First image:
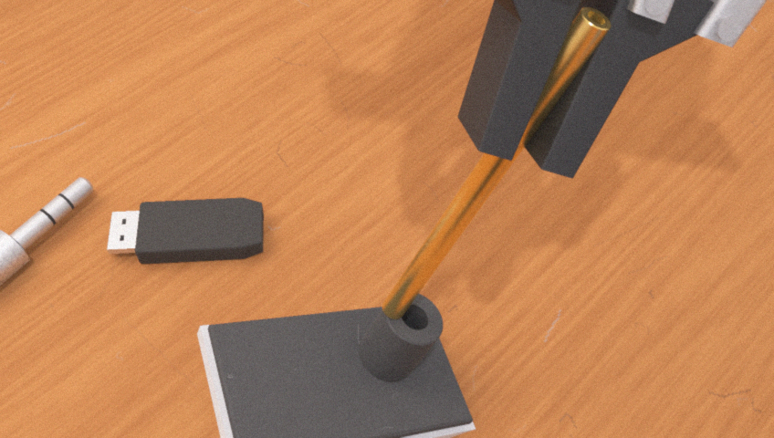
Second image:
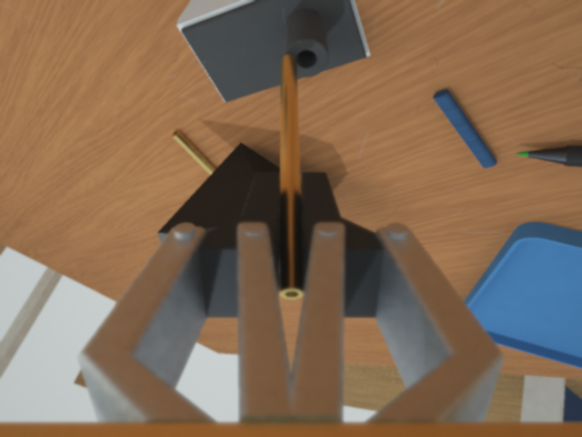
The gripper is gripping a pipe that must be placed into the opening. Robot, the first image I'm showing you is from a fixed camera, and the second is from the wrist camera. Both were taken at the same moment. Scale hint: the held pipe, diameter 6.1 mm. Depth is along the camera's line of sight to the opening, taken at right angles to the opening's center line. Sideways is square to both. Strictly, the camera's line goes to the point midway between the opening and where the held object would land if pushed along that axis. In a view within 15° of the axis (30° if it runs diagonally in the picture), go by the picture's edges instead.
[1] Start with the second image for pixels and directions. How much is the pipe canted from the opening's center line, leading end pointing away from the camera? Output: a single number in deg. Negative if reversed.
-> 0

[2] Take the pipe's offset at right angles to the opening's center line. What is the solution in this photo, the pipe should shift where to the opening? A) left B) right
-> B

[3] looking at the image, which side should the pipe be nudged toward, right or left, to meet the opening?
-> right
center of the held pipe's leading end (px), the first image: [393, 309]
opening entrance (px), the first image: [414, 316]
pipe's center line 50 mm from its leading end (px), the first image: [478, 186]
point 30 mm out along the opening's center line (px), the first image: [464, 250]
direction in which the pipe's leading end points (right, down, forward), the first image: [-0.36, 0.62, 0.70]
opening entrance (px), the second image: [306, 59]
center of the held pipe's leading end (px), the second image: [288, 61]
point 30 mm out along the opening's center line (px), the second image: [308, 114]
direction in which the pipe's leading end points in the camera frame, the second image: [-0.01, -0.81, 0.59]
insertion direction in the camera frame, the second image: [-0.01, -0.81, 0.59]
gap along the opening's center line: 1 mm
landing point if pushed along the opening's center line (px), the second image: [288, 59]
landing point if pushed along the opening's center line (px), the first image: [391, 311]
